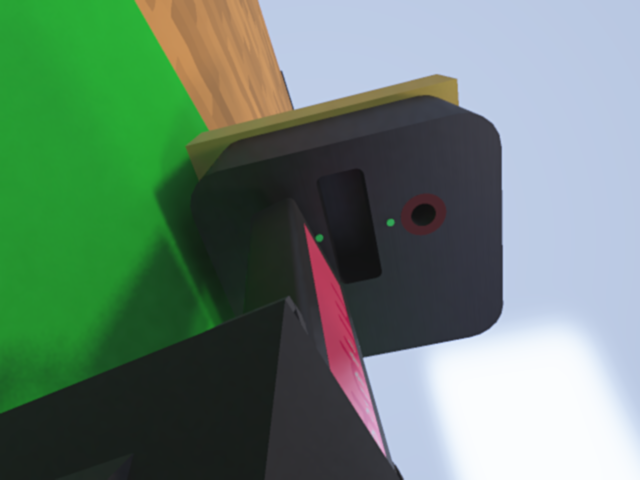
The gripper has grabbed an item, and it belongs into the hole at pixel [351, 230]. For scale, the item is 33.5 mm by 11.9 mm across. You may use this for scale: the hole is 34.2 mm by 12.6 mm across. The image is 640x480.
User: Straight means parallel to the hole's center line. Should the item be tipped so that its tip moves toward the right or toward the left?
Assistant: Its tip should move toward the right.
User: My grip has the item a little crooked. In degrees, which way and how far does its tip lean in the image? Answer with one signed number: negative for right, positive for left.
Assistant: 5°
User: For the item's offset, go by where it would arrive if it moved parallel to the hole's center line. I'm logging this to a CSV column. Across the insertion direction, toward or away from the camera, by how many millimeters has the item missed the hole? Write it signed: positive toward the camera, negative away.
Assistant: -3.3
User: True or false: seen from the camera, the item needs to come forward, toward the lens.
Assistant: True
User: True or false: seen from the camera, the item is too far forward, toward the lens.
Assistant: False
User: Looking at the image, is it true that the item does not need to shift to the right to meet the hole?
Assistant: No
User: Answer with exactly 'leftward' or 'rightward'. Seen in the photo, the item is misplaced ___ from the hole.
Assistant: leftward
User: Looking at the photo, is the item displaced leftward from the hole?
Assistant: Yes
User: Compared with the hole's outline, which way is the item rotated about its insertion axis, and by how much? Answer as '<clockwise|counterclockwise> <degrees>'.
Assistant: counterclockwise 12
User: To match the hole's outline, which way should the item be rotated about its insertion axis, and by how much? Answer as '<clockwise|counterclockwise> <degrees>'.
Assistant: clockwise 12
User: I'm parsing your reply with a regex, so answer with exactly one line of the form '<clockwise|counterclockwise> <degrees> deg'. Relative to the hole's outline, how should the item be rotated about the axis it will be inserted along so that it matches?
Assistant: clockwise 12 deg
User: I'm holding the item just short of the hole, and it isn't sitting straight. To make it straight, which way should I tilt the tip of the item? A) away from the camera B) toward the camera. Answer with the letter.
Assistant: A
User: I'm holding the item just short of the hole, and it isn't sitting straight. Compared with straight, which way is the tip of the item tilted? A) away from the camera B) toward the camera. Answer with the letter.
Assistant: B
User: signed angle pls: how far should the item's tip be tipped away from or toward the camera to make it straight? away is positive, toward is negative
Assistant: +3°
